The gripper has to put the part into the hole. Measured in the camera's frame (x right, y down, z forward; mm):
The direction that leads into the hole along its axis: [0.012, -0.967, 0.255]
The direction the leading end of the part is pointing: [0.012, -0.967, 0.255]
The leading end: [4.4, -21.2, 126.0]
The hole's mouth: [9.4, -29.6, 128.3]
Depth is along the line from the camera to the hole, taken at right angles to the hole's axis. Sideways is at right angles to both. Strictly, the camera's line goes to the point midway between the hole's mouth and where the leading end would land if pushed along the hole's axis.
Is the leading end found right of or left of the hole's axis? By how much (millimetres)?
Left, 5 mm
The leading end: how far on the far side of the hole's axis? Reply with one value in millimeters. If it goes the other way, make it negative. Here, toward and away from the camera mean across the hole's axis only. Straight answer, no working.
0
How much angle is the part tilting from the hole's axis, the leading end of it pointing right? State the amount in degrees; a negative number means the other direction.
0.0
